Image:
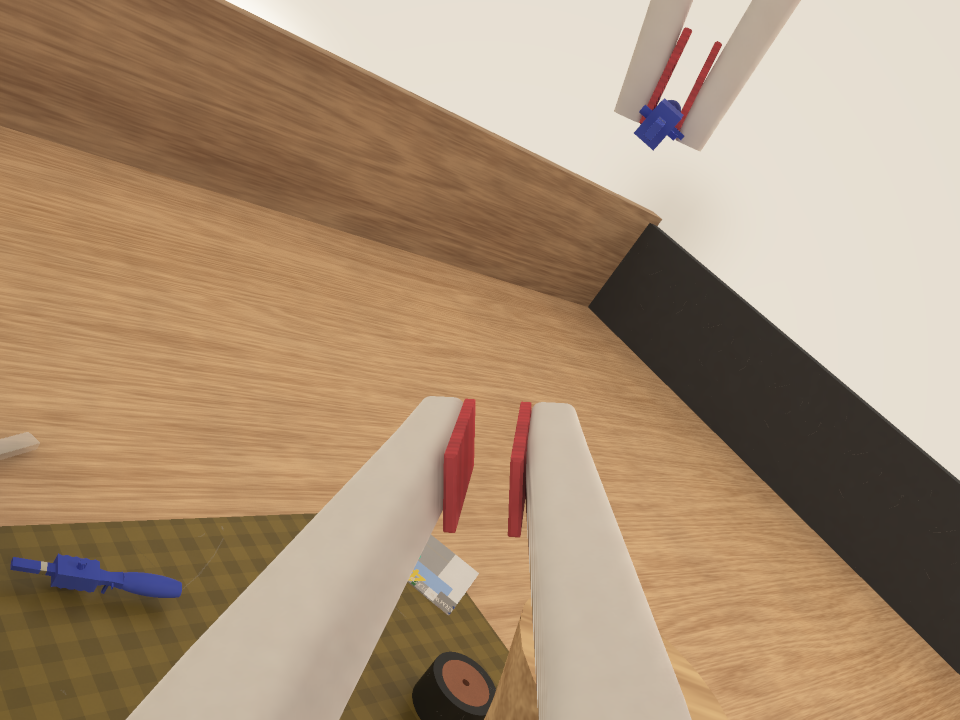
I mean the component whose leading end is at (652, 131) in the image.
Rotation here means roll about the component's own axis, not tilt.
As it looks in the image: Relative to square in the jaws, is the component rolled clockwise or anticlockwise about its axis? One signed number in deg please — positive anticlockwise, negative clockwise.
-16
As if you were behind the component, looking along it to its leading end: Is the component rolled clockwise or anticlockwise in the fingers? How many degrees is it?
anticlockwise, 16°
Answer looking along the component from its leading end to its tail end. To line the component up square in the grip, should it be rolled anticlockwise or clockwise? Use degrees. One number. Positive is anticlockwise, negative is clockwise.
16
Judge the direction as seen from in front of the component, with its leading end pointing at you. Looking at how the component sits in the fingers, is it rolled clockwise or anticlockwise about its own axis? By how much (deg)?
clockwise, 16°
